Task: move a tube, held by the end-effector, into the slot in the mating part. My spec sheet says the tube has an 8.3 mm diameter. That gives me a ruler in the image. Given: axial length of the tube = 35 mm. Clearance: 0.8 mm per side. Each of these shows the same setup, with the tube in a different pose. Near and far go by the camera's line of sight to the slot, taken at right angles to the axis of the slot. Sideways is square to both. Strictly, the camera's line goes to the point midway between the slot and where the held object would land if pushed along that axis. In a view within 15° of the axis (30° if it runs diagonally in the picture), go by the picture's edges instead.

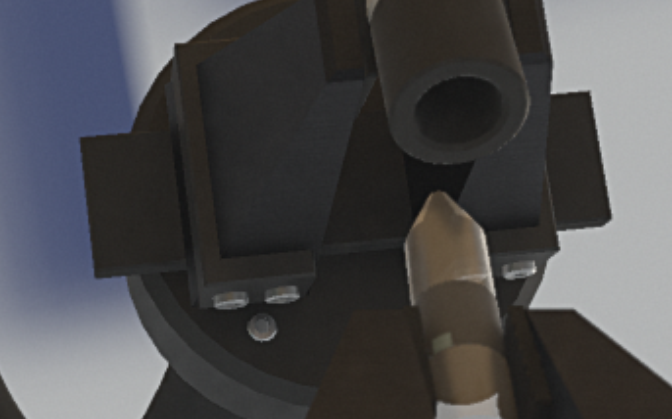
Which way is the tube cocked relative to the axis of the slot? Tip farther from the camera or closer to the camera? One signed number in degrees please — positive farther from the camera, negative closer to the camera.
7
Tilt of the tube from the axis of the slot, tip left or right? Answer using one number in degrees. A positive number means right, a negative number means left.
2
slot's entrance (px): [459, 114]
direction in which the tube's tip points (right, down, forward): [-0.01, -0.70, 0.71]

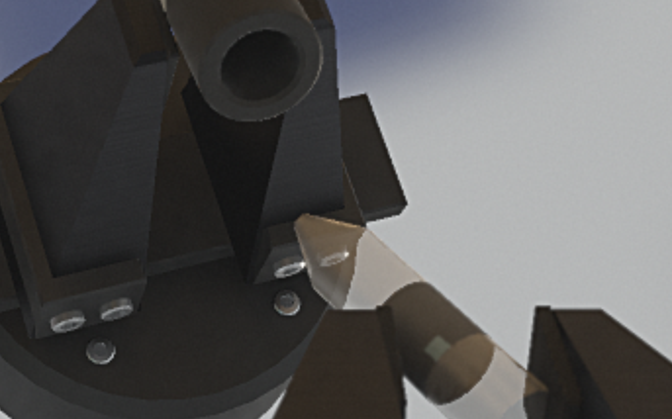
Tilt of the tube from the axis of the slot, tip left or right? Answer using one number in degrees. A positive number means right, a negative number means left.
-16
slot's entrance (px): [261, 68]
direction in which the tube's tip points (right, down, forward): [-0.55, -0.58, 0.60]
